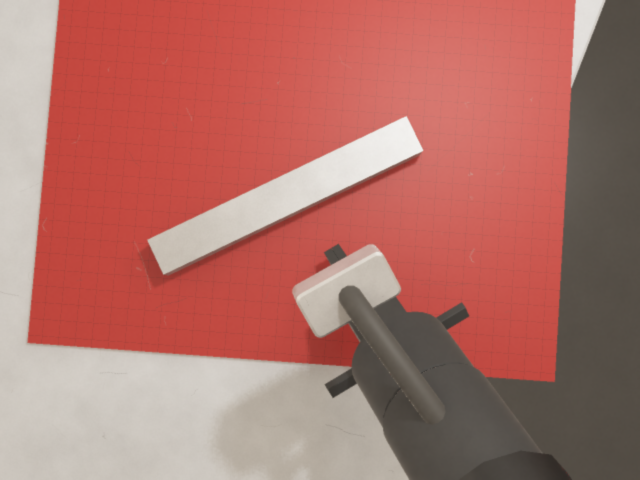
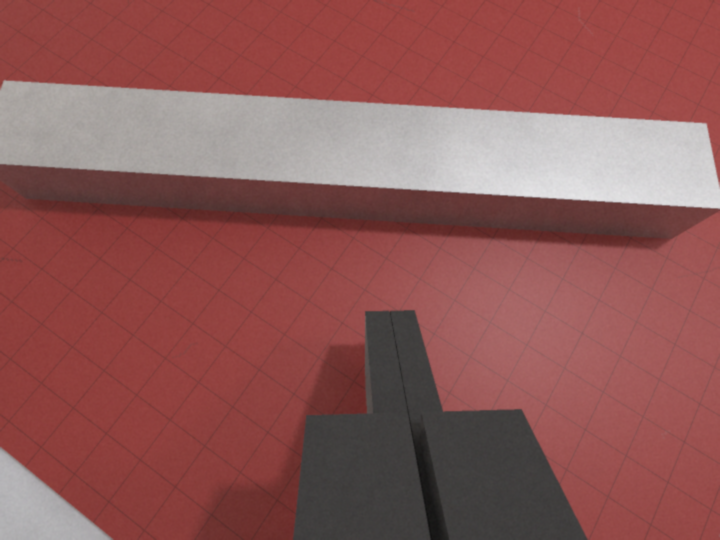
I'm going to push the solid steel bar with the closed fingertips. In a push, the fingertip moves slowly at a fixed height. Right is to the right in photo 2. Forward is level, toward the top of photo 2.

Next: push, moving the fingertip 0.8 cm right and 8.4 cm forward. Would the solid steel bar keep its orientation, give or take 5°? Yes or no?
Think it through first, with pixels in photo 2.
The push goes from (388, 344) to (408, 81).
In photo 2, it goes mostly up.
The center of mass is at (351, 162). Projected to the push's height, it's at (351, 157).
The push's line passes right of the center of mass.
Pushing up, right of the center of mass, turns it counterclockwise.
Answer: No
